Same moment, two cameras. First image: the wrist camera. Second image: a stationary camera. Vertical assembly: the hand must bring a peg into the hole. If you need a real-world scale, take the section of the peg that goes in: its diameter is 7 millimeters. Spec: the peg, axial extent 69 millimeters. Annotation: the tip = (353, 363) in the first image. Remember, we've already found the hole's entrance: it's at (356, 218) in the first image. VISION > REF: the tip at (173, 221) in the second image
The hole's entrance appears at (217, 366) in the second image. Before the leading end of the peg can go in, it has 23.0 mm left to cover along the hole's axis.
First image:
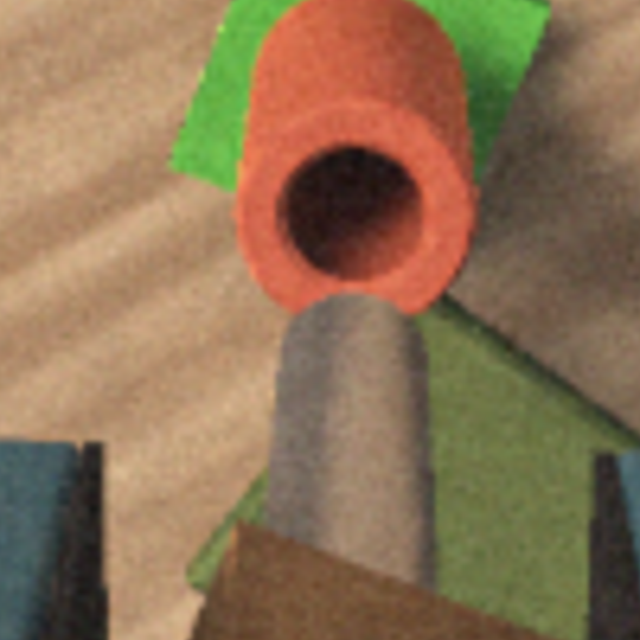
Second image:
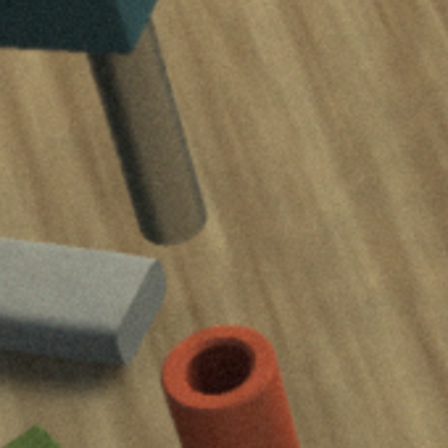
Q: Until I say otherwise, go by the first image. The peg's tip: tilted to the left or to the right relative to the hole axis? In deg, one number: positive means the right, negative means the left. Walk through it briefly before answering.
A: Tip at (353, 363)
20 mm back along its center line: (350, 524)
If it were straight, that would be at (350, 524)
The difference has a component of 0.0 px to the right
At about 24.52 px/mm, that's 0.0 / 24.52 = 0.0 mm
Its rear end leans asin(0.0 / 20) = 0° that way
=> 0
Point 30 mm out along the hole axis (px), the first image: (353, 411)
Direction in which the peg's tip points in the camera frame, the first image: [0.03, -0.27, 0.96]
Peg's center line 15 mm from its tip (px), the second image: (142, 115)
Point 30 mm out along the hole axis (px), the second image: (160, 173)
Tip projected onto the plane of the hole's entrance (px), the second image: (215, 365)
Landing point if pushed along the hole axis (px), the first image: (355, 221)
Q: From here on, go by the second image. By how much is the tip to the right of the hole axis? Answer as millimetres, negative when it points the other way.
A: -0.2
